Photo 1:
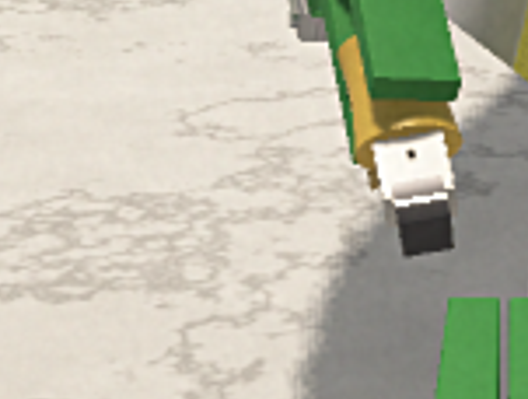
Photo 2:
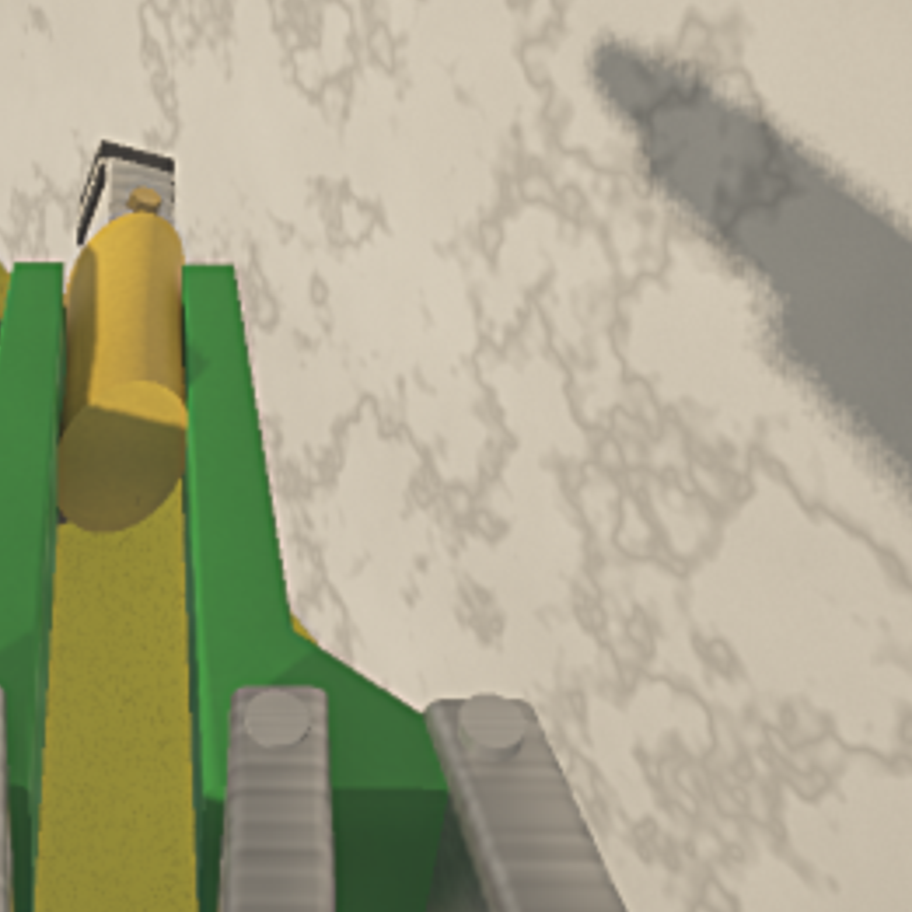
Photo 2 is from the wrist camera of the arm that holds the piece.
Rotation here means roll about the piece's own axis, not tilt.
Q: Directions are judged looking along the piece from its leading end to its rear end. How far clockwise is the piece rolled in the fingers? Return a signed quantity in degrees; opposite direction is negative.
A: -17
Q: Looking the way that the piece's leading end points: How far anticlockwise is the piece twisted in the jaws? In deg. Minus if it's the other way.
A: -17
